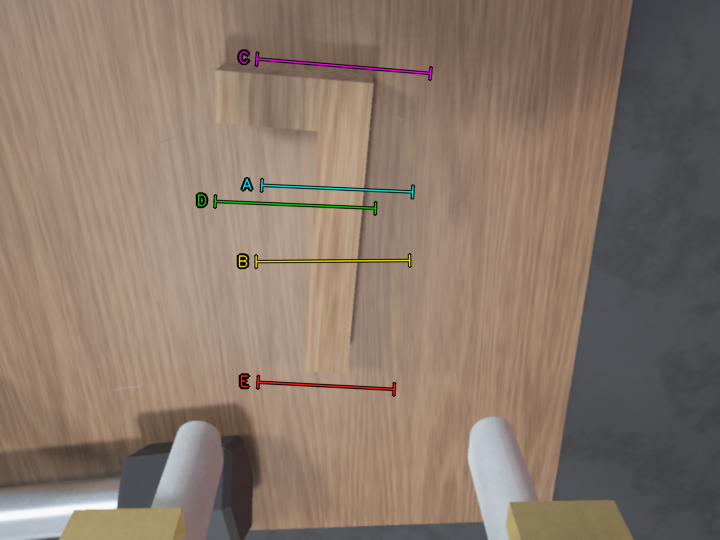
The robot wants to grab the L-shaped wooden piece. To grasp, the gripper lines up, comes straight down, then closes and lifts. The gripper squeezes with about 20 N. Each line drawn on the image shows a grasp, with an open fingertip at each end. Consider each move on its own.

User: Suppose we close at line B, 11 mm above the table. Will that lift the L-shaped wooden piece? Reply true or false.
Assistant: true

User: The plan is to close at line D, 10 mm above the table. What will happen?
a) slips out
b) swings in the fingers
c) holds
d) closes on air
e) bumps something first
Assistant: c
